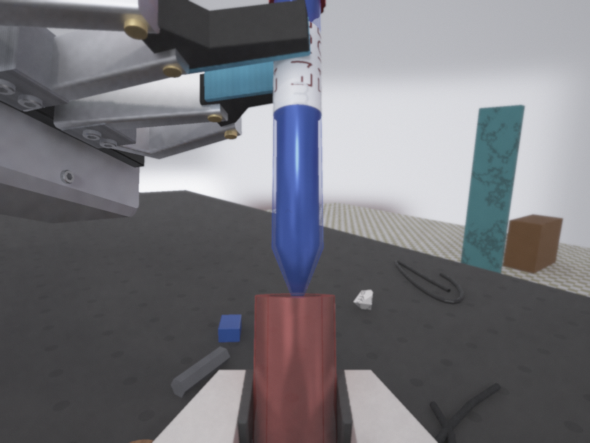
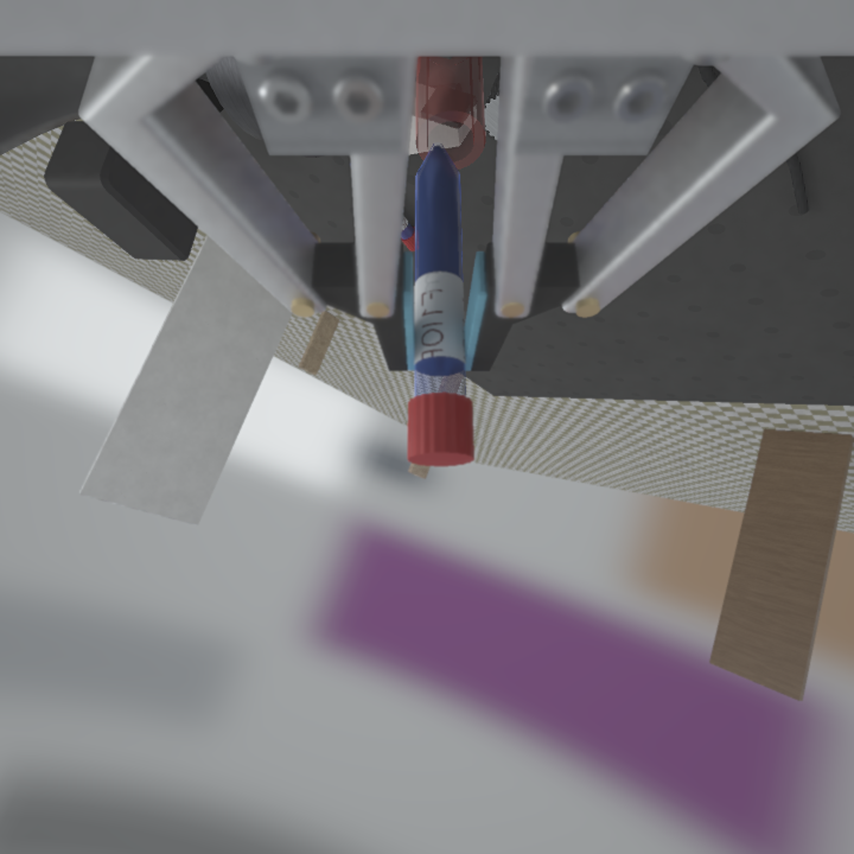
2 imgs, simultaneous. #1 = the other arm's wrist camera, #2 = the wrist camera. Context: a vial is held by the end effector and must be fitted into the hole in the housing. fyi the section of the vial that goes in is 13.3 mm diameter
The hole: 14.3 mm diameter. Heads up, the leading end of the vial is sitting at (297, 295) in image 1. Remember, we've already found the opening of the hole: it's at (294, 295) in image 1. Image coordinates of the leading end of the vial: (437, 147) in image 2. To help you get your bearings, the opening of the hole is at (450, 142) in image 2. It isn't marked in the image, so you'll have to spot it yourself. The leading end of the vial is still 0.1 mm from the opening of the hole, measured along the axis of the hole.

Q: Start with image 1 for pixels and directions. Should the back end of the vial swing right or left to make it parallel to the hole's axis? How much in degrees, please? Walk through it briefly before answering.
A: Tip at (297, 295)
50 mm back along its center line: (297, 109)
If it were straight, that would be at (297, 109)
The difference has a component of 0.0 px right
At about 3.65 px/mm, that's 0.0 / 3.65 = 0.0 mm
Its back end leans asin(0.0 / 50) = 0° that way
Final answer: 0°
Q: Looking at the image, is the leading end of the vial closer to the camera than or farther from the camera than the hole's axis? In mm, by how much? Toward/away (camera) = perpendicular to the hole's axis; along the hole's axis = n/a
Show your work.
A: Image 1: tip at (297, 295), hole at (294, 295)
Image 2: tip at (437, 147), hole at (450, 142)
Let g be the gap along the axis, d the offset away from image 1's camera, and s the offset to the right in image 1
s ≈ 0.7 mm
In image 1 it looks -0.1 mm out along the axis: 1.0 g + 0.05 d = -0.1
In image 2 it looks -4.0 mm across the axis (right is positive): 1.0 d + 0.1 s = -4.0
Solving: g = 0.1 mm, d = -4.1 mm
Final answer: Closer, 4.1 mm
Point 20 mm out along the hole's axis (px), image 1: (294, 220)
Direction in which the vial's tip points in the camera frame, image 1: [0.00, 0.99, -0.16]
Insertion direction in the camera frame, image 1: [0.00, 0.99, -0.16]
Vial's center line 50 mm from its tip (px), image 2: (439, 292)
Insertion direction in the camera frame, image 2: [0.00, -0.96, 0.27]
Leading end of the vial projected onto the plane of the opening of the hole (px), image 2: (437, 146)
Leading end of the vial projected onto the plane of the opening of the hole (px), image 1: (297, 296)
